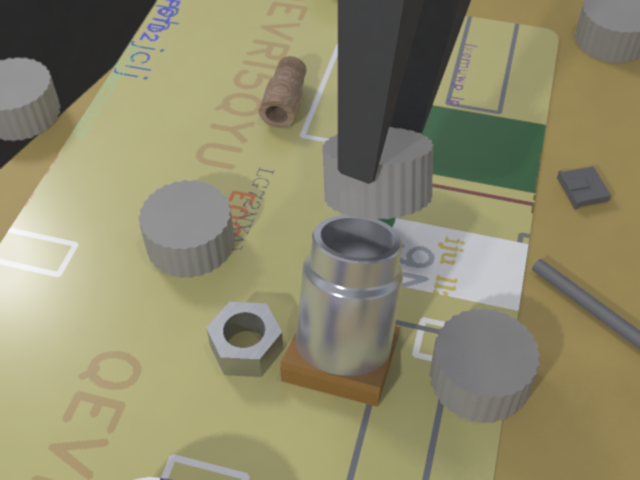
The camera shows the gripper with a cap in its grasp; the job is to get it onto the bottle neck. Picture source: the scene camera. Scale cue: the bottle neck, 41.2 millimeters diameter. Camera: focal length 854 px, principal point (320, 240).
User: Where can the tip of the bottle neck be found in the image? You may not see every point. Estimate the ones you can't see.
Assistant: (357, 237)

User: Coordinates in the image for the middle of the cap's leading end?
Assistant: (378, 196)

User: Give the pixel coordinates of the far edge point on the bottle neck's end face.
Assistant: (360, 215)

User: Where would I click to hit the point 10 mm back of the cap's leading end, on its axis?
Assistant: (377, 176)

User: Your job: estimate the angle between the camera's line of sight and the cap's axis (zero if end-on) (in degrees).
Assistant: 66.6°

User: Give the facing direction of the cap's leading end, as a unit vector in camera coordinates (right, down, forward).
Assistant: [0.04, 0.90, 0.44]

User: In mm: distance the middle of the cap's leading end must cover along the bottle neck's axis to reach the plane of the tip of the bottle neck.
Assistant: 16.9 mm

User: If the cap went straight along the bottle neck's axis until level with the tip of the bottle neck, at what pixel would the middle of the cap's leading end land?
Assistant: (373, 228)

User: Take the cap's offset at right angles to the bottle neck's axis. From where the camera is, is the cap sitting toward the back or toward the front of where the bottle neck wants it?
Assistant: back

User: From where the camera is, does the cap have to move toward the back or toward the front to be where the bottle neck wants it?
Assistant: front

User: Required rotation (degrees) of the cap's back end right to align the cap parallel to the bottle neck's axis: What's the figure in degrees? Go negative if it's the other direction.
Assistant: +8.1

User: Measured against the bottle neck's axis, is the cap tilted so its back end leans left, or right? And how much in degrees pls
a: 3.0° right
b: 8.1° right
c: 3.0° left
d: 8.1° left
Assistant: d

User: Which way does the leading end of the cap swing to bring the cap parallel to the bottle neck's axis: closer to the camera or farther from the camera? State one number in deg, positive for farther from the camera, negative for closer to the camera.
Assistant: +5.2

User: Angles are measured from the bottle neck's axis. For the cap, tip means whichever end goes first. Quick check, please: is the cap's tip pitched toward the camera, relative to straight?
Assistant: Yes
